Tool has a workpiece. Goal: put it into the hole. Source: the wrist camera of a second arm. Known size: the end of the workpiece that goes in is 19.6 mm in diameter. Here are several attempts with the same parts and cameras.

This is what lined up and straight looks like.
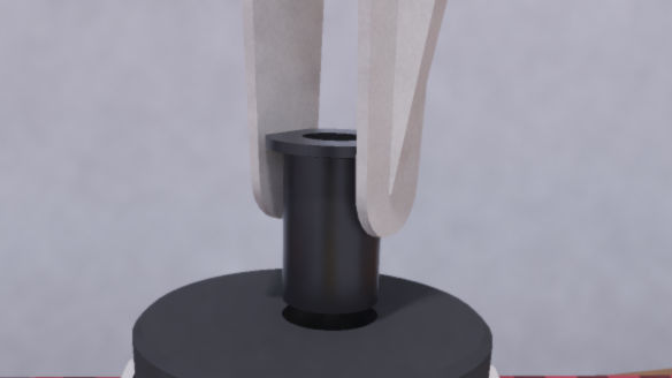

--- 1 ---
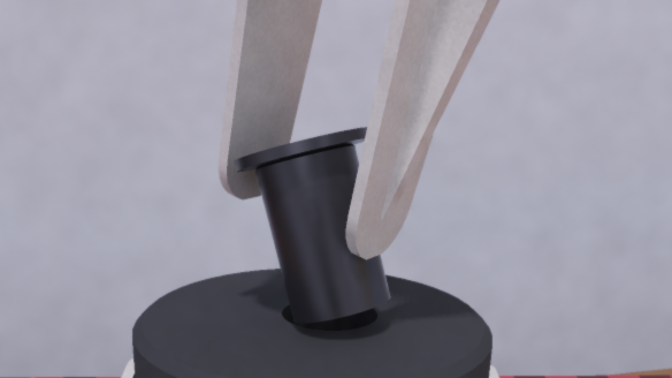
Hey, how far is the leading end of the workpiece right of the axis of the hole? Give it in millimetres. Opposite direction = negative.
2

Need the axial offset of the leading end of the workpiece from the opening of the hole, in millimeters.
4

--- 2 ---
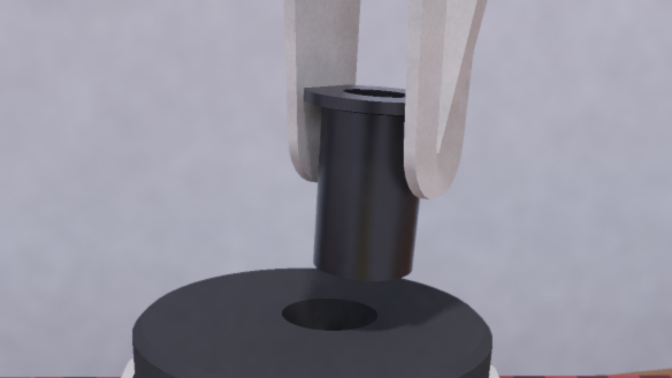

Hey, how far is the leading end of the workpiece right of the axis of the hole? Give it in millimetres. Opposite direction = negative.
6

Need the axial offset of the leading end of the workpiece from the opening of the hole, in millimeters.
12

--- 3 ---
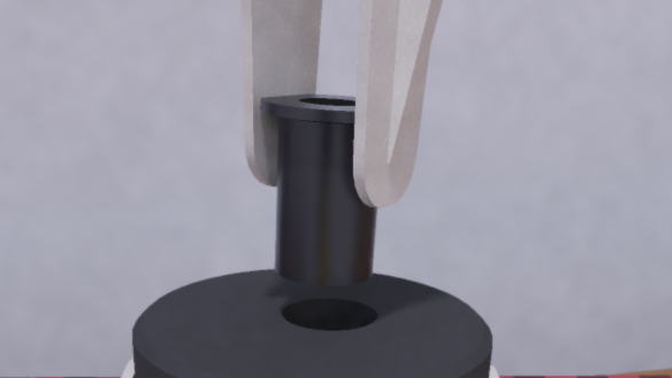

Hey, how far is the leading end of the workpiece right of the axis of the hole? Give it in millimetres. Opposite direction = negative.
-1

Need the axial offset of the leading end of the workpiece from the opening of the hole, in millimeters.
10

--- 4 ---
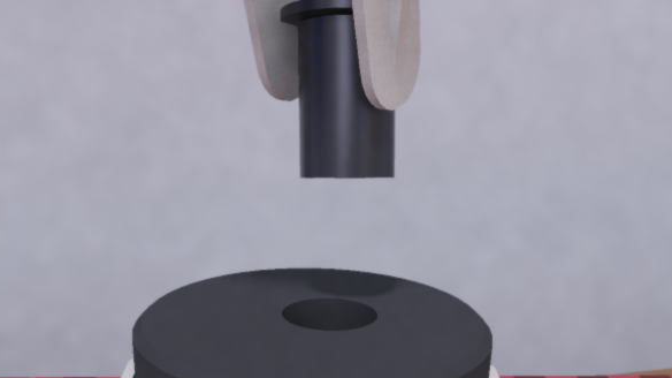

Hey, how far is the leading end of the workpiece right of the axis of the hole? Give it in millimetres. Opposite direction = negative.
3

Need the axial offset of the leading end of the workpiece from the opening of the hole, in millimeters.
26

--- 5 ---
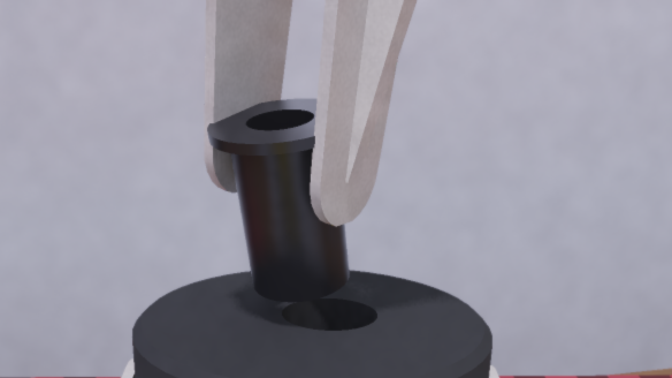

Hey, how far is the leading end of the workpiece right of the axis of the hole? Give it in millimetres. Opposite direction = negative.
-6

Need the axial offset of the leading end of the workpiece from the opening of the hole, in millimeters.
8

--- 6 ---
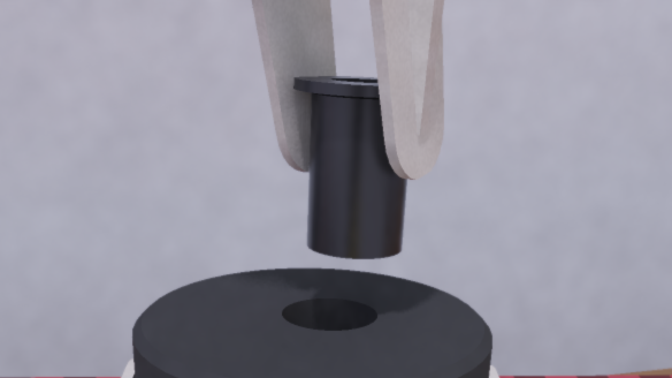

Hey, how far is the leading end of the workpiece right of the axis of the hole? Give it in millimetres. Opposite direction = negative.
5

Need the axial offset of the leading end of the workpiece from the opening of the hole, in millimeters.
14

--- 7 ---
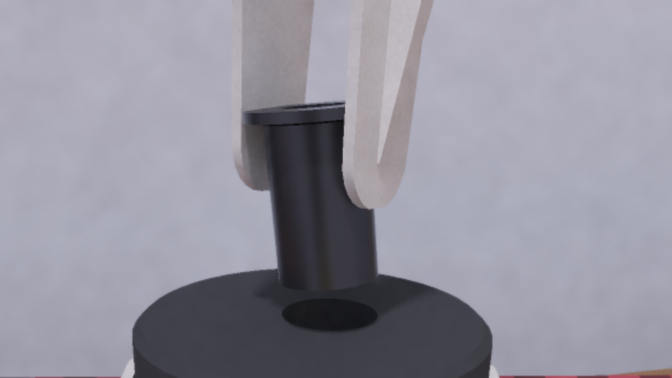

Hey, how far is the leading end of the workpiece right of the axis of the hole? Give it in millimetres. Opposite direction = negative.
0

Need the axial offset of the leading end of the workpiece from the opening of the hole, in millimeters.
10
